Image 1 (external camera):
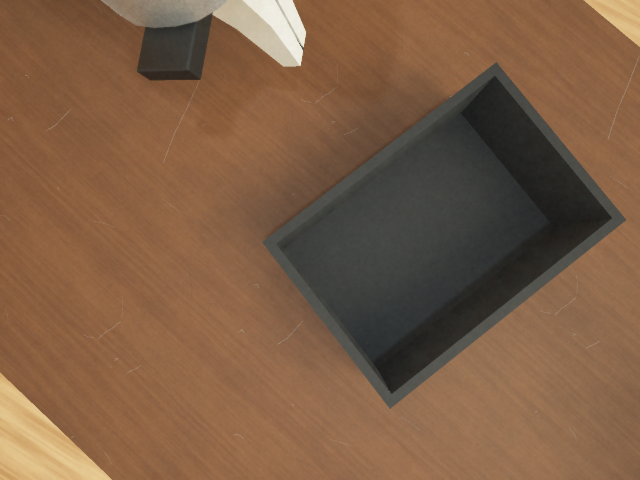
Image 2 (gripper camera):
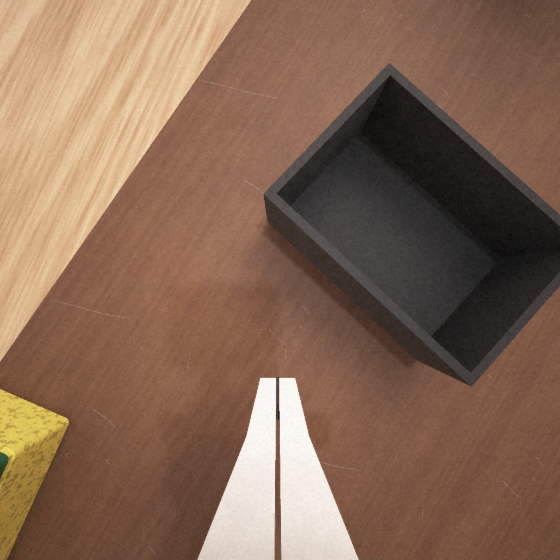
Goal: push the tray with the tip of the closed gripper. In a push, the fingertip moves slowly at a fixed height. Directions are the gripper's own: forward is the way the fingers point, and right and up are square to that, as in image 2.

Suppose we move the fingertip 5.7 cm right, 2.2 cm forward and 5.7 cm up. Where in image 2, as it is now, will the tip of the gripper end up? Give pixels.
(405, 243)

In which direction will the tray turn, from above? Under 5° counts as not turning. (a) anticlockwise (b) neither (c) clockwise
b

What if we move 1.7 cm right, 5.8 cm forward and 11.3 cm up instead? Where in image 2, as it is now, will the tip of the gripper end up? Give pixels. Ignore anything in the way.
(310, 121)

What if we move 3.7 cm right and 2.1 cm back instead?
(380, 422)

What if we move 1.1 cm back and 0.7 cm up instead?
(277, 390)

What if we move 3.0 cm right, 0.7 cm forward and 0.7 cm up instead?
(343, 359)

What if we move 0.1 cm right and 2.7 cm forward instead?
(279, 349)

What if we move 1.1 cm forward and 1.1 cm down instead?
(277, 387)
